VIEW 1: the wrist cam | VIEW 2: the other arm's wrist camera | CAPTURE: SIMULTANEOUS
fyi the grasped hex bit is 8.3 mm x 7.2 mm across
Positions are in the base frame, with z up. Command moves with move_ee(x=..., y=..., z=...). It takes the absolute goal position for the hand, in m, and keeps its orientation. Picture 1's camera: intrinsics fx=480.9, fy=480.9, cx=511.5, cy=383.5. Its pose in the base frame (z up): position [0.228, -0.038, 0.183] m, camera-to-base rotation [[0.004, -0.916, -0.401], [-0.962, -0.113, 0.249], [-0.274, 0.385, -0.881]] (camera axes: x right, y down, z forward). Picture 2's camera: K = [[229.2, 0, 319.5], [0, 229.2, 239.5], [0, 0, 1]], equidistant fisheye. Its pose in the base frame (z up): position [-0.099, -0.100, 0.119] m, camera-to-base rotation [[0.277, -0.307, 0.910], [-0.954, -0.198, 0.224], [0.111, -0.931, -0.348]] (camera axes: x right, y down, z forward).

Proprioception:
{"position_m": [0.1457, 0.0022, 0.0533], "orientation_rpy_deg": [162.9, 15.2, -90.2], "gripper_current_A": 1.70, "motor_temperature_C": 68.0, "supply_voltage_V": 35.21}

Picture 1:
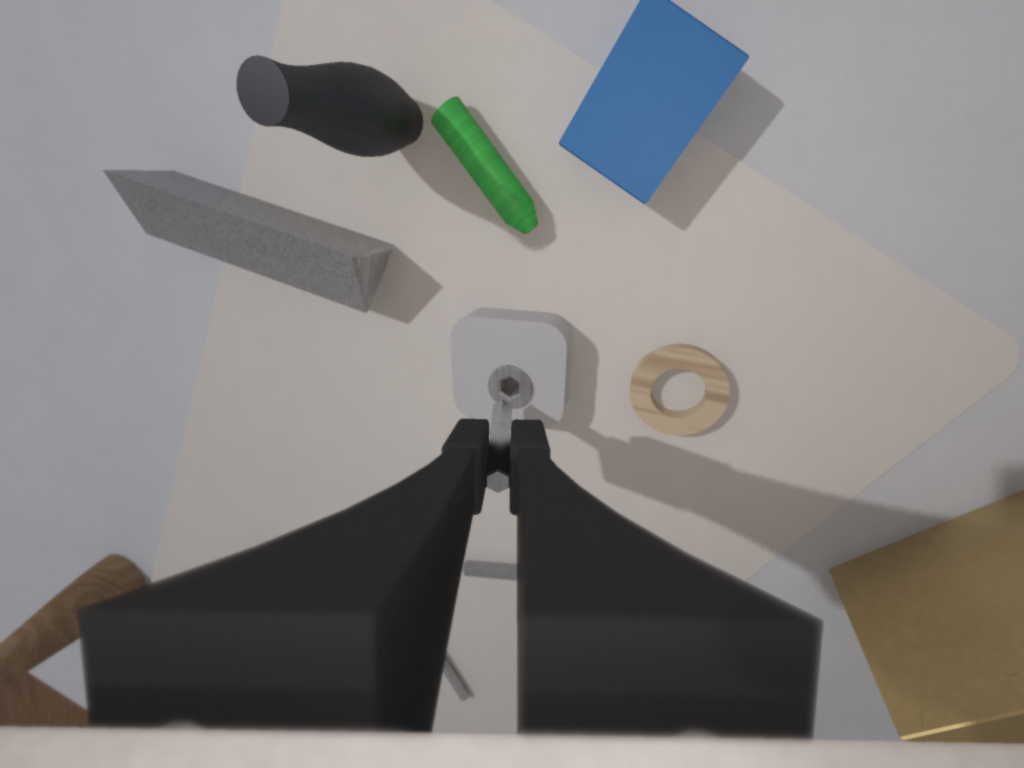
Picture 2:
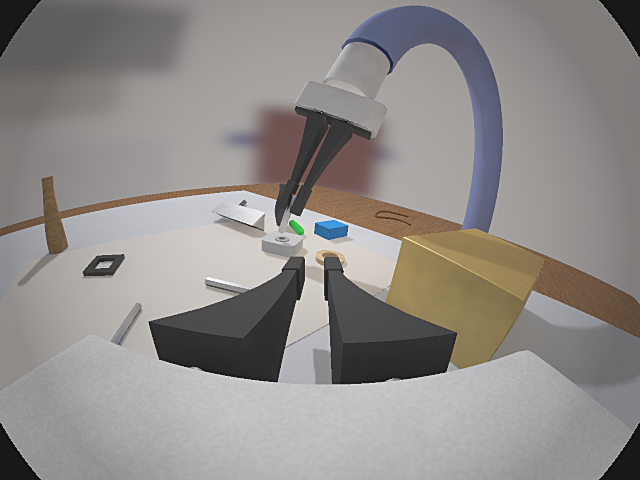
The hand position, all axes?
[0.1457, 0.0022, 0.0533]
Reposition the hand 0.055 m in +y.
move_ee(x=0.1457, y=0.0572, z=0.0533)
